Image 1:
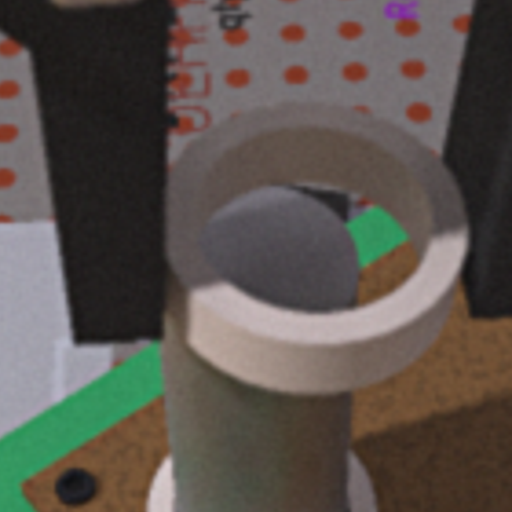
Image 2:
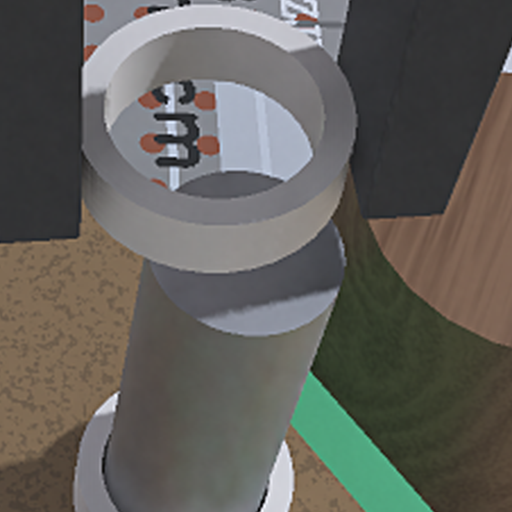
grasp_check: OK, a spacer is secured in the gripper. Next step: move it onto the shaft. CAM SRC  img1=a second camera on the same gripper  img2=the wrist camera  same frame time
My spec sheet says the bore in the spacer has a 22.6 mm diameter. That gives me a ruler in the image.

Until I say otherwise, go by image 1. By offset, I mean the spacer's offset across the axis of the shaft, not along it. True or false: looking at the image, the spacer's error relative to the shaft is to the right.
True

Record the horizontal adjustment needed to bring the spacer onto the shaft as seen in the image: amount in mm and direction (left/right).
5.1 mm left

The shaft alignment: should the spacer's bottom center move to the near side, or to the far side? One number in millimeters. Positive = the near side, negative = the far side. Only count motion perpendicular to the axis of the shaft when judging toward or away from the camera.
-6.3

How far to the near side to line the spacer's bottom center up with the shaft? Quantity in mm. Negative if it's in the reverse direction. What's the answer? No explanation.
-6.3

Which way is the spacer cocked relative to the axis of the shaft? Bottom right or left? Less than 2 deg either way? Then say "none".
left

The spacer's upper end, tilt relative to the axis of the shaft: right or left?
right

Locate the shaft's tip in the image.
(255,264)

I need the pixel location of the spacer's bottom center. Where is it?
(305,271)

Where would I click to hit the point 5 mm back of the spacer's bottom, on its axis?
(309,239)

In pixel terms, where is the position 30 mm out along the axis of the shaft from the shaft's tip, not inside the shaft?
(249,63)

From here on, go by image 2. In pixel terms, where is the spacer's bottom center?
(208,160)

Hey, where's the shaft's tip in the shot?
(246,250)

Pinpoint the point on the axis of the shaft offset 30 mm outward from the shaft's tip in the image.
(296,67)

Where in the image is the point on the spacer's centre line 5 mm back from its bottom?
(211,131)

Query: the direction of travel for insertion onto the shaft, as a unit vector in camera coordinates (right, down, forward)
[-0.07, 0.58, 0.81]

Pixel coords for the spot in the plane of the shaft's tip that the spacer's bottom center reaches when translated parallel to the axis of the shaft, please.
(199,200)

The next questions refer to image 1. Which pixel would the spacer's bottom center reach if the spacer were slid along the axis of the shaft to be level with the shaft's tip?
(304,313)
